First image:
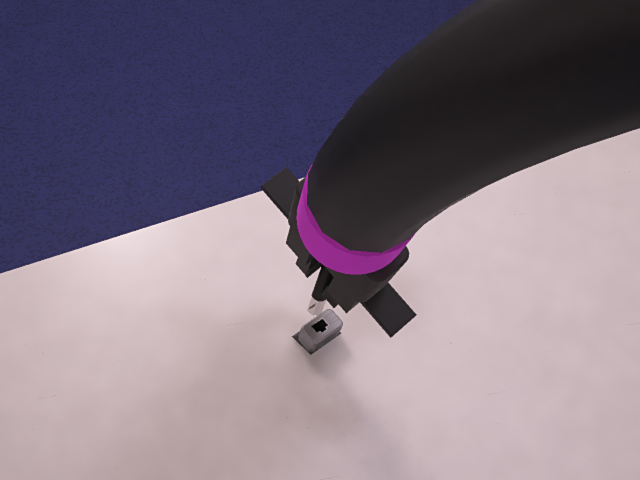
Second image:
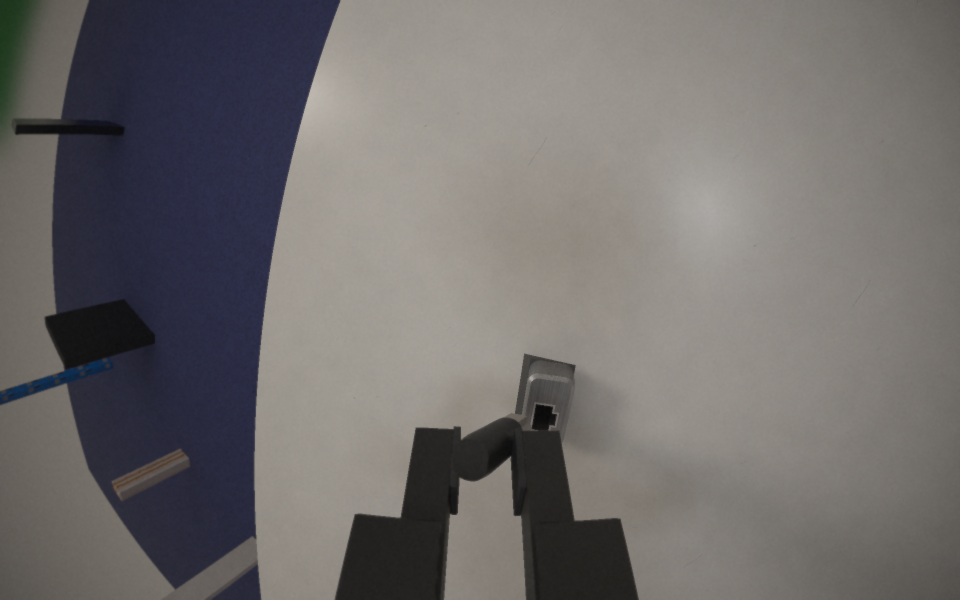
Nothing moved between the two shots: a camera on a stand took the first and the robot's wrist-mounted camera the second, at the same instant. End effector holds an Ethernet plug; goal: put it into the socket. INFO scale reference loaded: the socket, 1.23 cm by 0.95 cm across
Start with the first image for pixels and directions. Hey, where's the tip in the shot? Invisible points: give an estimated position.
(314, 310)
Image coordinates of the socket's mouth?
(319, 325)
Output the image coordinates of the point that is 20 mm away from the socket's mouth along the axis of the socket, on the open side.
(324, 313)
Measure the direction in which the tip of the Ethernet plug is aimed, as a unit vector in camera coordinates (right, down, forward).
[-0.27, 0.81, 0.53]
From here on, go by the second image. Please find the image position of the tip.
(517, 428)
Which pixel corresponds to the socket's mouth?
(542, 418)
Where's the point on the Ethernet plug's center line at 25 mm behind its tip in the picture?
(498, 441)
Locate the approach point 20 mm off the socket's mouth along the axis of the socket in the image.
(539, 442)
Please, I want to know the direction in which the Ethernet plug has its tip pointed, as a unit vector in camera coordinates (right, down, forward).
[0.35, 0.13, 0.93]
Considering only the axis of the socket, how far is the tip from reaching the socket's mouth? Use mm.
11 mm
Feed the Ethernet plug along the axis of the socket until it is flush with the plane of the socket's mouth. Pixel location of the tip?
(519, 415)
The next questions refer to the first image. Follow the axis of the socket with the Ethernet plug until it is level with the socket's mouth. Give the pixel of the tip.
(311, 317)
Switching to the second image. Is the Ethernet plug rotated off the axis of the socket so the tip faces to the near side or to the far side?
far side
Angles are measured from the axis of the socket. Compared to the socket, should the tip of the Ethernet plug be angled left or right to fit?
Left.
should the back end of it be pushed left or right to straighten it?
right
